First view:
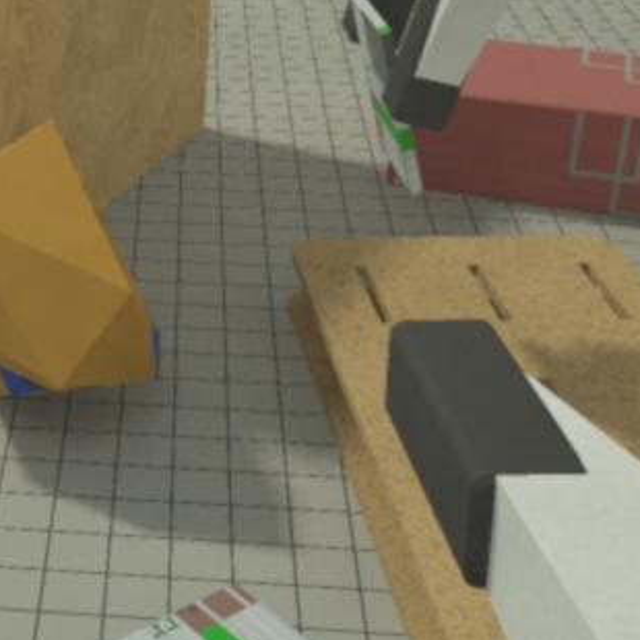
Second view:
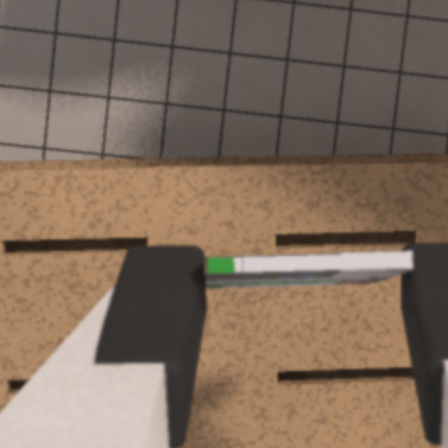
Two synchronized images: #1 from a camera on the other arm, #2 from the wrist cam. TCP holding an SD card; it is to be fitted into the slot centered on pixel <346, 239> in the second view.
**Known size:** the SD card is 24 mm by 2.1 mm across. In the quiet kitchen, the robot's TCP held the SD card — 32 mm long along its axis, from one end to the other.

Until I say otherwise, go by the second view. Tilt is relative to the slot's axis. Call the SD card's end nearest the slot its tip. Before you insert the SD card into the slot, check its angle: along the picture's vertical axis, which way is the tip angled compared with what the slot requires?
Down

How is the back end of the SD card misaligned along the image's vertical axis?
Tilted up

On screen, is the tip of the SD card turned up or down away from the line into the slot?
down

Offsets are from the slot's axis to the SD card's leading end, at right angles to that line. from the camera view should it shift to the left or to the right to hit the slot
to the right

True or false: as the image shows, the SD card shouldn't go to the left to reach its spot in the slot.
True

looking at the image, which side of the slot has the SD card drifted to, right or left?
left
